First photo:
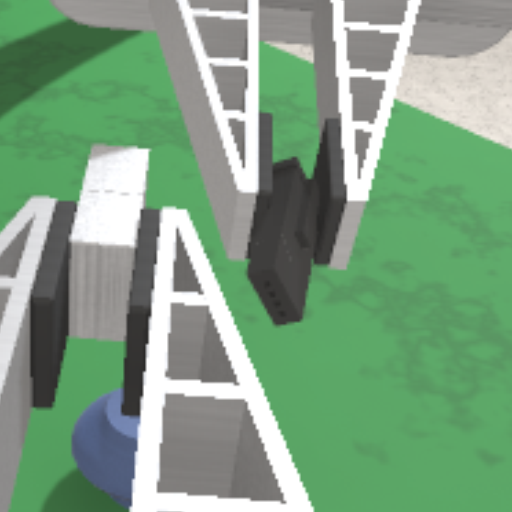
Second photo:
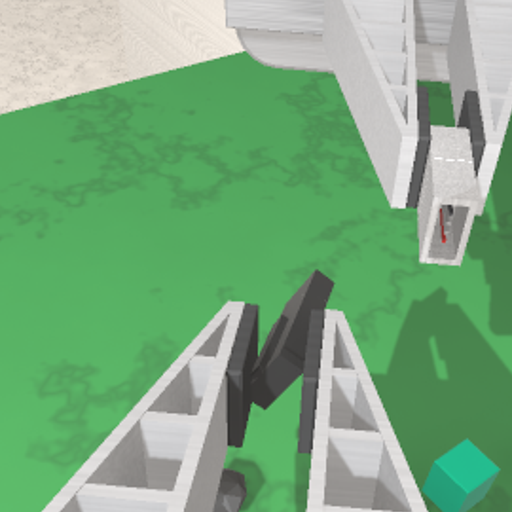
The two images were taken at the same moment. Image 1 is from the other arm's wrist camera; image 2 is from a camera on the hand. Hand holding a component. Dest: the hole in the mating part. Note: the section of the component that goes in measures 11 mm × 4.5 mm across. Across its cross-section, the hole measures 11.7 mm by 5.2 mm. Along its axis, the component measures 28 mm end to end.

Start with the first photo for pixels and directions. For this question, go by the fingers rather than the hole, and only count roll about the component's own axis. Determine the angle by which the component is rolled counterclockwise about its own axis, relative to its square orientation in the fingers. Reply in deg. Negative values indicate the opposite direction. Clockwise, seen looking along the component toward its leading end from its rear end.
-31
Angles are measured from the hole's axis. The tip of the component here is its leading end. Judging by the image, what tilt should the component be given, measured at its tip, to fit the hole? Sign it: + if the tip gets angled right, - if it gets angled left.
10°
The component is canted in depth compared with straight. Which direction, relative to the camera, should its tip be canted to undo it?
Toward the camera
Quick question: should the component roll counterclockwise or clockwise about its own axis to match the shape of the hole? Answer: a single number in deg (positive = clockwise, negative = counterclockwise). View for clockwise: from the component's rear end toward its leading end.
-31
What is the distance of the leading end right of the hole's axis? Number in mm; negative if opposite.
+22.8
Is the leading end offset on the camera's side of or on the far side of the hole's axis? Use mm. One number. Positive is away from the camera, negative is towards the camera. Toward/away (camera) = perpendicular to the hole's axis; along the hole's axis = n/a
+17.7
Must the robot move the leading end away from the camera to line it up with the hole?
no
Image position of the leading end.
(274, 299)
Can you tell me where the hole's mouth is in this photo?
(118, 192)
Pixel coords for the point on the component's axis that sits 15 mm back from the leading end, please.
(287, 236)
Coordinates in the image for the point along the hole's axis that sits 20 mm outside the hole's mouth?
(130, 127)
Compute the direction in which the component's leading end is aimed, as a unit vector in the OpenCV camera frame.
[-0.23, 0.67, -0.71]
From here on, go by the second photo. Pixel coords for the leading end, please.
(310, 292)
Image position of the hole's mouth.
(447, 233)
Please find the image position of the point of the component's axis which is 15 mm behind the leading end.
(291, 338)
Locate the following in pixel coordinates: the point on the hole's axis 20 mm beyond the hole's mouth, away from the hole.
(454, 310)
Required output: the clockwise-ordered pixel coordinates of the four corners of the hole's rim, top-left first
(439, 204), (469, 206), (455, 260), (427, 257)
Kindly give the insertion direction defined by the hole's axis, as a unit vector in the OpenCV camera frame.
[0.08, -0.77, 0.63]
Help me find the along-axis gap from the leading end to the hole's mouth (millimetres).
0.7
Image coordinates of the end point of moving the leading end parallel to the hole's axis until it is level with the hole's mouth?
(310, 290)
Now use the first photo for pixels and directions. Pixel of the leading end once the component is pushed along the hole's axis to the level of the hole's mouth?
(274, 301)
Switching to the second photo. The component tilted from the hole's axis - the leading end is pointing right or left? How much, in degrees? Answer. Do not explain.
8° right
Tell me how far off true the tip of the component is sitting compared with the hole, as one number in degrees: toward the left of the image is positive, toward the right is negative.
-8°
